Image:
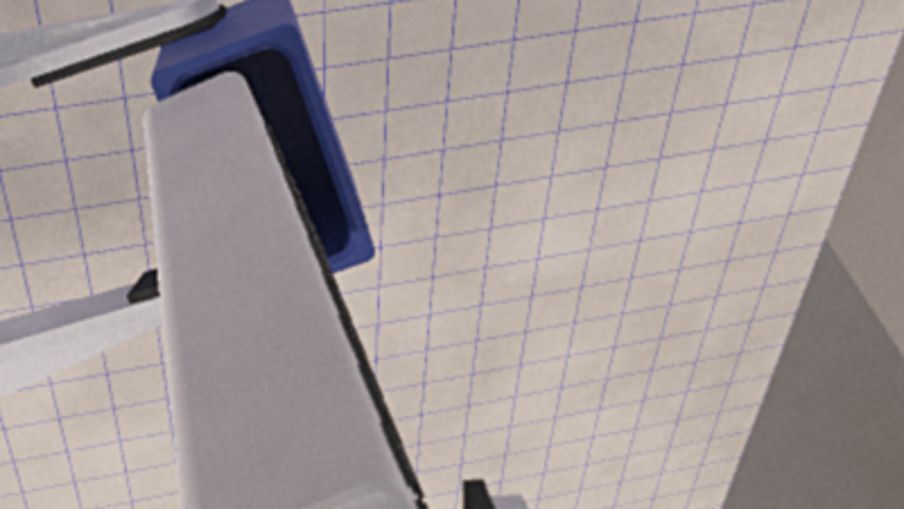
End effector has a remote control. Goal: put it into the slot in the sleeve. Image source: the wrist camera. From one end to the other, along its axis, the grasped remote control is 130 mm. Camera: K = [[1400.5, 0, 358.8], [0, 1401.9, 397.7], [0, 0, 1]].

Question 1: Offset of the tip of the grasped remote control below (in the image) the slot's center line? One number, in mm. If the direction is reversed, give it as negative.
1.8
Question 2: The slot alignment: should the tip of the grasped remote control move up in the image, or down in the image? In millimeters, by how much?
1.8 mm up
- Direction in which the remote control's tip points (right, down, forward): [-0.16, -0.43, 0.89]
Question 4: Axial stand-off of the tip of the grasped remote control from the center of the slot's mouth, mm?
Unclear when looking along the axis: about 0 to 11 mm. A side view would settle it.
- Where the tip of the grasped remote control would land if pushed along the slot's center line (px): (232, 181)
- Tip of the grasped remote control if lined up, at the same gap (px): (266, 172)
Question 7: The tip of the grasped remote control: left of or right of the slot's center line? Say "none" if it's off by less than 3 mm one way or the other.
Left
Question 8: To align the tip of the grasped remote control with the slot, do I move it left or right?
Right
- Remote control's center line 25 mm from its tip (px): (246, 235)
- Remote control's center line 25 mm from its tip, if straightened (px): (231, 227)
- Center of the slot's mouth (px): (266, 169)
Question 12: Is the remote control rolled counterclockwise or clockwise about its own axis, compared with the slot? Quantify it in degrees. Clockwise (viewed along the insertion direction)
3° counterclockwise
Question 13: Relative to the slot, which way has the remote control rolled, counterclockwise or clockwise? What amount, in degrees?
3° counterclockwise
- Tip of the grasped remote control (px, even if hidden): (232, 183)
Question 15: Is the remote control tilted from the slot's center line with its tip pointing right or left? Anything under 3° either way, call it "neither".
Left
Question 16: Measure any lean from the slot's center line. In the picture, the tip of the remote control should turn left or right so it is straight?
right
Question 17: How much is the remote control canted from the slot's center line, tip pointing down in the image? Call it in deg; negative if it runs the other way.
-3
